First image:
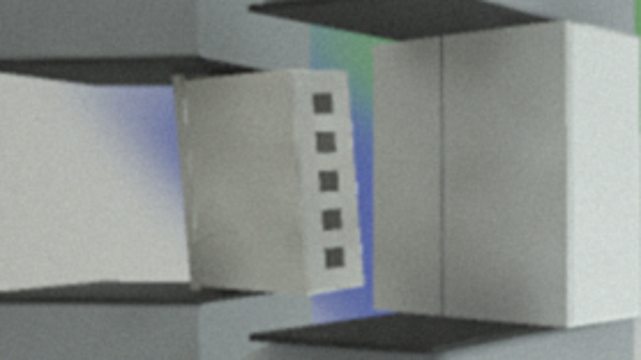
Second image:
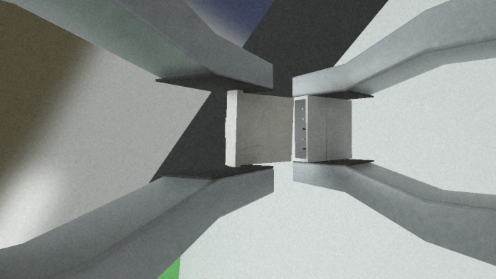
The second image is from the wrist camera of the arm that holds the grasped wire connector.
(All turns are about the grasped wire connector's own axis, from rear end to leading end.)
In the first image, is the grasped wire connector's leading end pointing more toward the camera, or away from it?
toward

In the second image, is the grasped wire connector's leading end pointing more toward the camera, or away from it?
away

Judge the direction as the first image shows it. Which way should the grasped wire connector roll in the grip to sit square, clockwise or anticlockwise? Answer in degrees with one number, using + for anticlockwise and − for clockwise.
-4.7
